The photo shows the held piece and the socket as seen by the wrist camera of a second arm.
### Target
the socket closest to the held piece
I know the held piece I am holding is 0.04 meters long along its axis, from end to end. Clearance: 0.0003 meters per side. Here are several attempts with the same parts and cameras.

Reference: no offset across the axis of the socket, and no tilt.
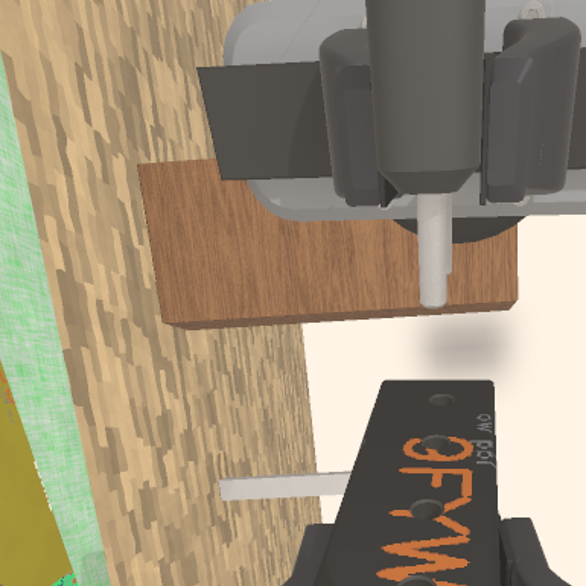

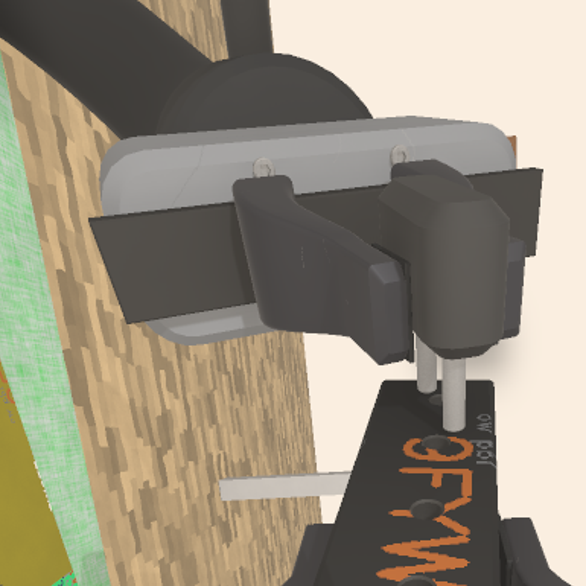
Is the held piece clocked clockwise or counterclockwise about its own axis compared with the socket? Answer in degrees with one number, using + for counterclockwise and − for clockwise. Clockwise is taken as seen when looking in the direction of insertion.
21
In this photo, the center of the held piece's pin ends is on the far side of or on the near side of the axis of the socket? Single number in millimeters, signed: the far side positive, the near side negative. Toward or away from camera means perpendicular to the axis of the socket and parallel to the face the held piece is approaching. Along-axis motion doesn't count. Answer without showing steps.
3
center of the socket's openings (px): [439, 419]

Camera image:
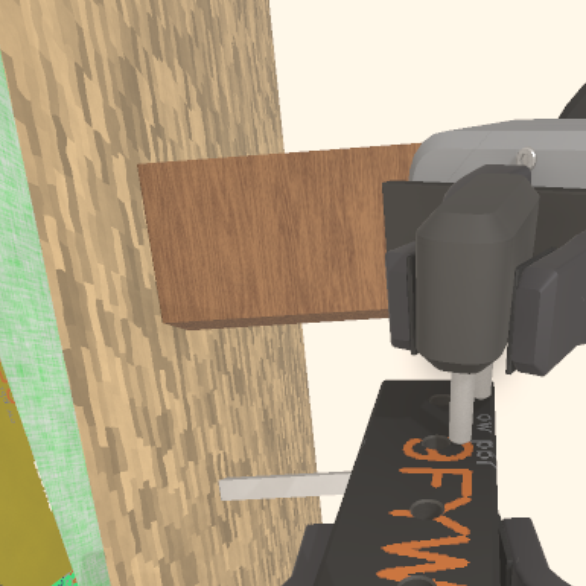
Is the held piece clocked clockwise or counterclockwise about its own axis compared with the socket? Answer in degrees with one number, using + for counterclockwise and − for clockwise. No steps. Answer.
-12
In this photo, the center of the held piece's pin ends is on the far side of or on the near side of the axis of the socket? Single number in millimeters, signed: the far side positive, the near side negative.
-1
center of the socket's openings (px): [439, 419]
